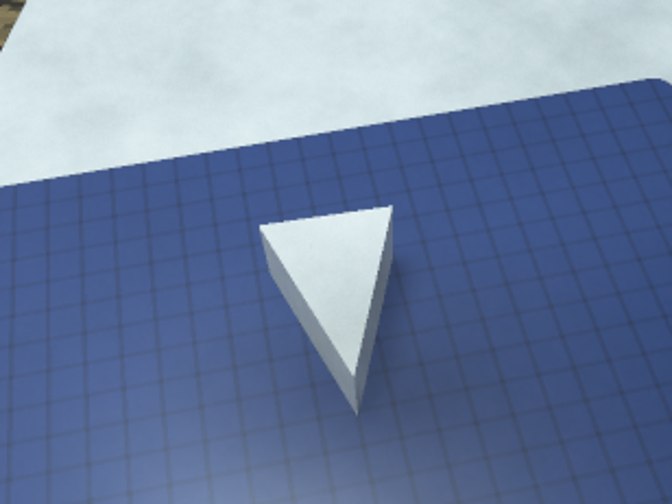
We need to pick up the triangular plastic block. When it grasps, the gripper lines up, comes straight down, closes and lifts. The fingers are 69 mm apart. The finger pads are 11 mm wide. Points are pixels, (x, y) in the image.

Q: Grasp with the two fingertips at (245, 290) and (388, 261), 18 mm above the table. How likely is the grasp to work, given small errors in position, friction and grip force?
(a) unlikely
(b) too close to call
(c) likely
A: b
